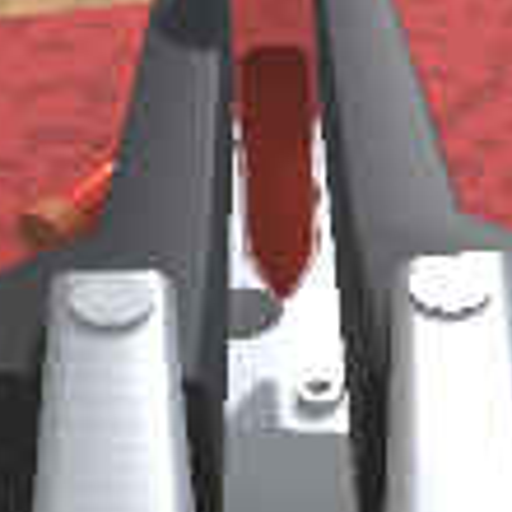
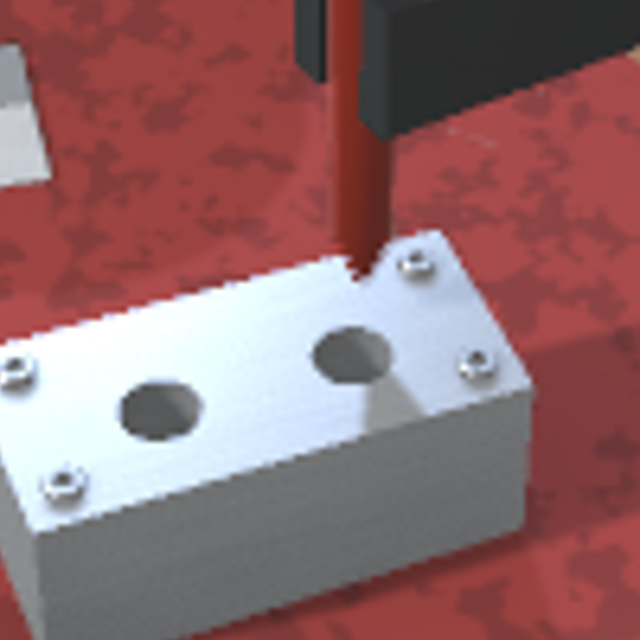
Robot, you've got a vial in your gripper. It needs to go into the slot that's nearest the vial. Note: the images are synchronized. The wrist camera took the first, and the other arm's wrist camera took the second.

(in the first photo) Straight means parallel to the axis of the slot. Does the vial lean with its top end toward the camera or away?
toward
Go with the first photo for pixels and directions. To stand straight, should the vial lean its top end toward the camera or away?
away
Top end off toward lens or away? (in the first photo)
toward
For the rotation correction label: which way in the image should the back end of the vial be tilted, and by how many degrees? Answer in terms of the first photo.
Left, 3°
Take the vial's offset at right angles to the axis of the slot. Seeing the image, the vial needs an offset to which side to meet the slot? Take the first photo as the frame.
The left
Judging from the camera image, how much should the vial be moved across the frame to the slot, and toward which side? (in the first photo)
5.2 mm toward the left
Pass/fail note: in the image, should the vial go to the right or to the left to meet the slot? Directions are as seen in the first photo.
To the left
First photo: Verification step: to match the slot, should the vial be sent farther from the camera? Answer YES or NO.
YES
